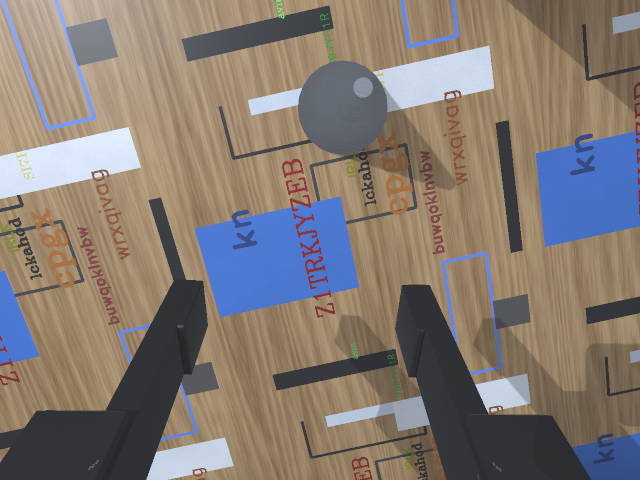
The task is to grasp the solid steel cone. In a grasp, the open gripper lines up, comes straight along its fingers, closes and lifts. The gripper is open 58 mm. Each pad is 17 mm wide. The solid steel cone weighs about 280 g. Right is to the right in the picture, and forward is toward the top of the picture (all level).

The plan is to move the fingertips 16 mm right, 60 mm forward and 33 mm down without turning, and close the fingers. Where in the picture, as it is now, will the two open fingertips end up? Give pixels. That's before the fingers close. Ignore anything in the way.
(264, 104) and (430, 110)

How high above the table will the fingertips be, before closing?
48 mm

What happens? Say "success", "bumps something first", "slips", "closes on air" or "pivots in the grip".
success

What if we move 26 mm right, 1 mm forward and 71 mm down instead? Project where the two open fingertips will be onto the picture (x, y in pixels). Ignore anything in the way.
(298, 244) and (421, 247)

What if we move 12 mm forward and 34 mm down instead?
(225, 240) and (380, 244)

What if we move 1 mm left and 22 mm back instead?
(208, 371) and (393, 373)

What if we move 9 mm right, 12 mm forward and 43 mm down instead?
(252, 234) and (398, 238)
